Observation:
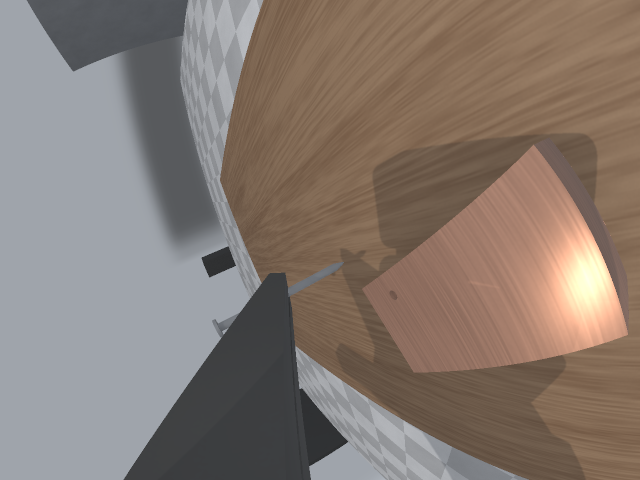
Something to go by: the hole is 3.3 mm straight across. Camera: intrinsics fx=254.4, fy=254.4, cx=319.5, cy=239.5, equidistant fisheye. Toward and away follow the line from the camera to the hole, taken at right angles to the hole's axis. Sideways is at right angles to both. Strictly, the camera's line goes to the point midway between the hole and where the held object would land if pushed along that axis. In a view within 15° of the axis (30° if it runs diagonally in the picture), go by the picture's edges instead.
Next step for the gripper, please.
Move the gripped nail 17.6 mm down in the image and 13.0 mm closer to the camera. Then push it straight in.
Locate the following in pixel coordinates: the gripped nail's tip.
(343, 262)
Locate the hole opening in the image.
(393, 295)
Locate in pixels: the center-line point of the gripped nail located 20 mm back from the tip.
(294, 289)
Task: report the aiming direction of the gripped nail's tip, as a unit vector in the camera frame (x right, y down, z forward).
[0.82, -0.39, 0.41]
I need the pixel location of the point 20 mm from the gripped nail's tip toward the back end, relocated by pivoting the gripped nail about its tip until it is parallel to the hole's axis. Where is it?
(294, 287)
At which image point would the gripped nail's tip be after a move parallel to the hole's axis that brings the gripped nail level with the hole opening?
(348, 259)
